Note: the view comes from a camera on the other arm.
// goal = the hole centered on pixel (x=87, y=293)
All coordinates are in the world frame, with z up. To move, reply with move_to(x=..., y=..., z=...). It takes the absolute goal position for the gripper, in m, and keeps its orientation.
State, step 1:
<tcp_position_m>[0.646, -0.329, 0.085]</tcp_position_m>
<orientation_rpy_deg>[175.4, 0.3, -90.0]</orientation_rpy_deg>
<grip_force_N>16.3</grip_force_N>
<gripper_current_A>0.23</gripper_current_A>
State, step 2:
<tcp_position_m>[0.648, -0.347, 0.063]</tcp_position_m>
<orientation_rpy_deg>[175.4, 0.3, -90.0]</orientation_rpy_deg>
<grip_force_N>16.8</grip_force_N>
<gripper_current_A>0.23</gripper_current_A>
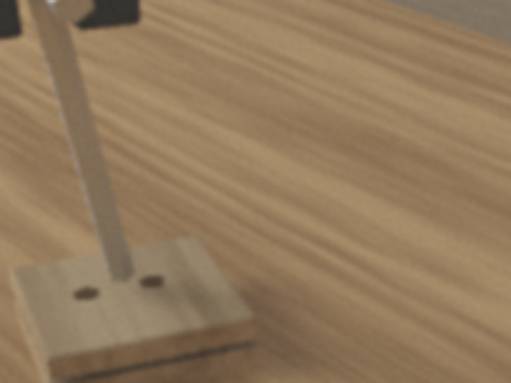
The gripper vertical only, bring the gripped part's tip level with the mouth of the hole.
move_to(x=0.648, y=-0.347, z=0.060)
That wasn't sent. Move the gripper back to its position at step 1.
move_to(x=0.646, y=-0.329, z=0.085)
